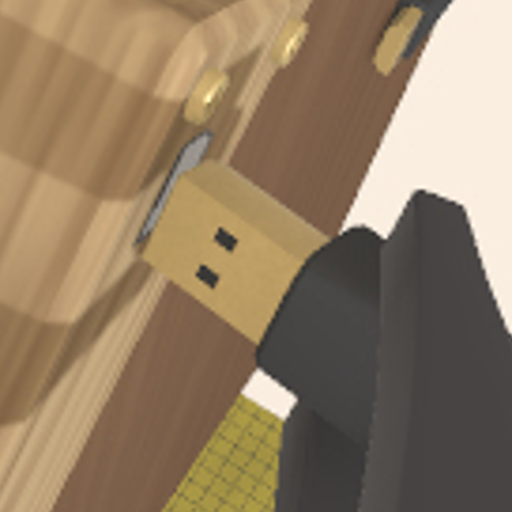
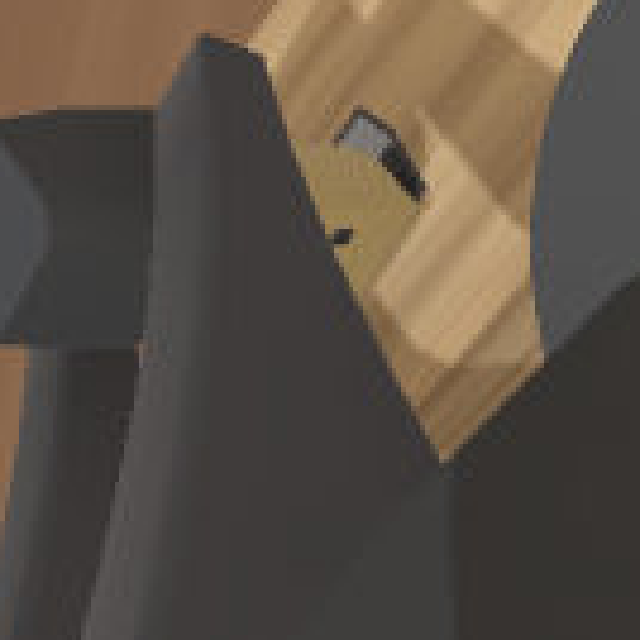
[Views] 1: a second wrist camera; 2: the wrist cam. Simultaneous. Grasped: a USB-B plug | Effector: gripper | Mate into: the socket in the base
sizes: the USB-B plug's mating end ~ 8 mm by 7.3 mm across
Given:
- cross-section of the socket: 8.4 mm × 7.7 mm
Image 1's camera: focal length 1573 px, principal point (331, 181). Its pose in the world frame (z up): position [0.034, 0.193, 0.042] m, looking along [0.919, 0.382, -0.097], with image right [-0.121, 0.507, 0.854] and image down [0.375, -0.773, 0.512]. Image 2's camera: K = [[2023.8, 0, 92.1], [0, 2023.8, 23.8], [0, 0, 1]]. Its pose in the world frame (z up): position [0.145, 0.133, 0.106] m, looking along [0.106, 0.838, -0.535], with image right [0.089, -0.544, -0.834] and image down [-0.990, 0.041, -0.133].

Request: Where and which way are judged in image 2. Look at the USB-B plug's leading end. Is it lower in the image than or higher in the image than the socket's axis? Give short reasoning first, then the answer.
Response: Tip at (357, 215), socket at (360, 189)
Gap along the axis ≈ 1.6 mm
Pushed straight in, it lands at (376, 217)
Its miss has a component of 26.2 px toward the bottom of the picture
Scale that way ≈ 15.54 px/mm
Offset = 26.2 / 15.54 = 1.7 mm
Final answer: Lower
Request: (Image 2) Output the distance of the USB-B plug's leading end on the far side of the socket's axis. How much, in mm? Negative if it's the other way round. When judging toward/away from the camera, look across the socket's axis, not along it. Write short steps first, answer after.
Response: Image 2: tip at (357, 215), socket at (360, 189)
Image 1: tip at (183, 201), socket at (178, 181)
Let g be the gap along the axis, d the offset away from image 2's camera, and s the offset downward in image 2
s ≈ 1.7 mm
In image 2 it looks 0.0 mm out along the axis: 0.76 g + 0.65 d - 0.01 s = 0.0
In image 1 it looks 1.1 mm across the axis (down is positive): -0.93 d - 0.37 s = 1.1
Solving: g = 1.6 mm, d = -1.9 mm
Final answer: -1.9
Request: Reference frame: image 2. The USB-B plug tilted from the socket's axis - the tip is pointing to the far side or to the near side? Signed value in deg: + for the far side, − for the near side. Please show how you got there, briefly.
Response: Tip at (357, 215)
20 mm back along its center line: (118, 226)
If it were straight, that would be at (95, 187)
The difference has a component of 23.7 px to the near side
At about 9.53 px/mm, that's 23.7 / 9.53 = 2.5 mm
Its tail end leans asin(2.5 / 20) = 7° that way, so its tip points to the far side
Final answer: 7
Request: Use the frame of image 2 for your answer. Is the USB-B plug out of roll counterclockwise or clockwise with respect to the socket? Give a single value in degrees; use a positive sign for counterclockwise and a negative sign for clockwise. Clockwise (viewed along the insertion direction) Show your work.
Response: Across its tip, its midline runs from (327, 261) to (387, 168)
Matched to the socket, that would run from (324, 257) to (390, 172)
So it's rolled about 5° counterclockwise
Final answer: 5
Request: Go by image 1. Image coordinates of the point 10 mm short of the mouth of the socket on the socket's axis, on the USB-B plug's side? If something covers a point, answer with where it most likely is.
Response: (285, 247)
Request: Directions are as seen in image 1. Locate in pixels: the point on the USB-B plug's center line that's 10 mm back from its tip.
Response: (285, 276)
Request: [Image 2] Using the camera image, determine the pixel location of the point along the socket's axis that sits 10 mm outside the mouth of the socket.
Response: (237, 174)
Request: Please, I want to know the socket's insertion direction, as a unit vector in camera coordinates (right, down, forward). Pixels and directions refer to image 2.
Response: [0.83, 0.13, 0.54]
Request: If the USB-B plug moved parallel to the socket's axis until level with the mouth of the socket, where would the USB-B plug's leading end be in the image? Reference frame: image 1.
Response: (166, 190)
